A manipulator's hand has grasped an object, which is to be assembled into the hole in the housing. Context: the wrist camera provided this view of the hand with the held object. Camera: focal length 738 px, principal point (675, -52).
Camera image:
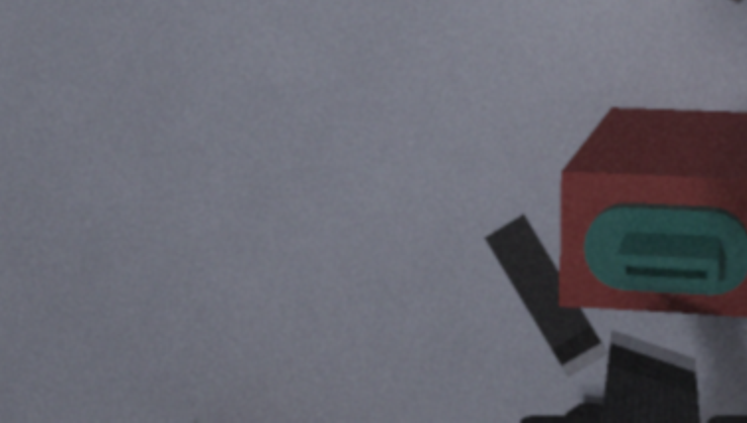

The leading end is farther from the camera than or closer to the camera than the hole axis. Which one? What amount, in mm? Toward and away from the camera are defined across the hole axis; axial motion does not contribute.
Farther, 2.5 mm
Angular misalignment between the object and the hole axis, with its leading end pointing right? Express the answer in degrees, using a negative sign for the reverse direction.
-6
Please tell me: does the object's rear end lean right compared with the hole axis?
Yes
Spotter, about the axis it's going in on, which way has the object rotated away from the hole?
Clockwise
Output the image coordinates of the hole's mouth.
(666, 273)
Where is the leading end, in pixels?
(653, 345)
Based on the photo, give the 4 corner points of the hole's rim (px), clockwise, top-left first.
(626, 266), (706, 271), (706, 280), (626, 275)
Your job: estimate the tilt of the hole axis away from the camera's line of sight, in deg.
25 degrees
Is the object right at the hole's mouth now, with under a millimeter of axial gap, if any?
No
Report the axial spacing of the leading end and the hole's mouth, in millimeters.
22.2 mm
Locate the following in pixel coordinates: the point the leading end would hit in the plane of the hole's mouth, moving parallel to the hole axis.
(666, 285)
